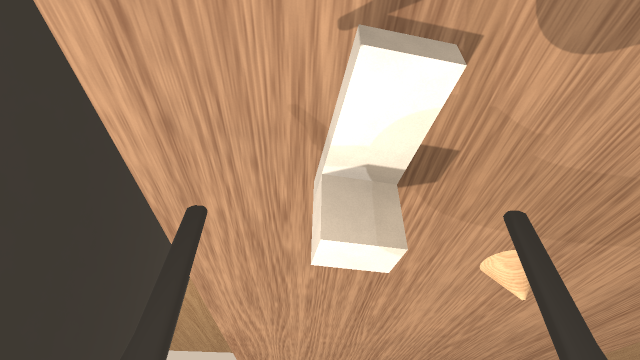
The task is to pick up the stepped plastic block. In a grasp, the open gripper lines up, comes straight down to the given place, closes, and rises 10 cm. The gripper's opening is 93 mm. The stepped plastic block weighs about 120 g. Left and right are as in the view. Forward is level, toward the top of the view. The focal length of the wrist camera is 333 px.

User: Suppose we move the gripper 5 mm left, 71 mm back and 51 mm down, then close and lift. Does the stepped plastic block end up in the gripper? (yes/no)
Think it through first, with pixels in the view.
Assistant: Open fingertips: [252, 207] and [414, 210]
Their height above the table: 31 mm
Way in: clear.
The fingers overlap it by 29 mm from their tips.
Width at the pads: 47 mm
Once gripped, the pads press on it about 15° from head-on.
Weight: about 120 g
Center of mass: [365, 172], 21 mm horizontally from the middle of where it's gripped
The pads can hold that.
Answer: yes
